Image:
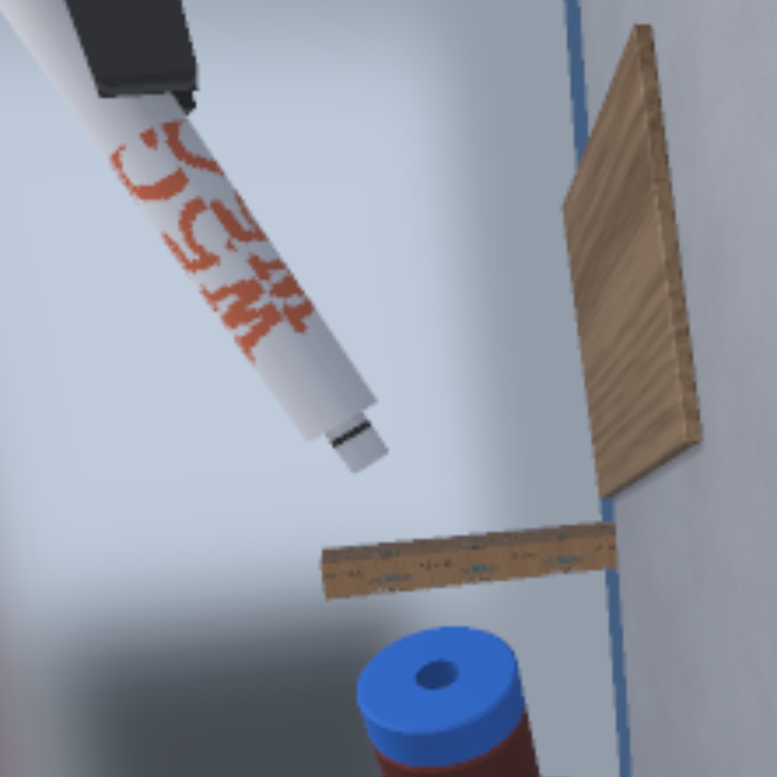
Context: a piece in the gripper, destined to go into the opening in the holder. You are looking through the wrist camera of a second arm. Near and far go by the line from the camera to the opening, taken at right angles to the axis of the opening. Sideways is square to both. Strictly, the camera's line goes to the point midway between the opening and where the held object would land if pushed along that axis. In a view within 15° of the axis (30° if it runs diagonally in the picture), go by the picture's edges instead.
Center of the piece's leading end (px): (371, 463)
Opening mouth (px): (437, 674)
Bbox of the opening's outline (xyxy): [415, 660, 459, 689]
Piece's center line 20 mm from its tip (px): (249, 286)
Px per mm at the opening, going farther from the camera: 5.4
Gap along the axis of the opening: 26.7 mm
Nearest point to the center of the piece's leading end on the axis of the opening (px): (385, 481)
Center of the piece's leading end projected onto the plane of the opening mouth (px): (424, 654)
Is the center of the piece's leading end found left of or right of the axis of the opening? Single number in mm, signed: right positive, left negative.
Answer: -0.9
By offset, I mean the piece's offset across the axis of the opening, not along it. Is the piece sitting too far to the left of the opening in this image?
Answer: Yes
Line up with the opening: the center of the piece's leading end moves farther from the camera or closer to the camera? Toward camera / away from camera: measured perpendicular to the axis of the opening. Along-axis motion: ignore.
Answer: Closer
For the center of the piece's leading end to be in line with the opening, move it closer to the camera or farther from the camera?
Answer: Closer
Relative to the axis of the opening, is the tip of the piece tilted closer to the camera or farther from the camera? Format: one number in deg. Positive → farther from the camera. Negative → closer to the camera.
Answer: -26
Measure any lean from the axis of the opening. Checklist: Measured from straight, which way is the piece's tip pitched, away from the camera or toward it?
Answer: The tip is pitched 26° toward the camera.
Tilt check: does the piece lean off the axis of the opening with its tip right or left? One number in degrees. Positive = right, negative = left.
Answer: +20
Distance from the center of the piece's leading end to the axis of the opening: 4.4 mm
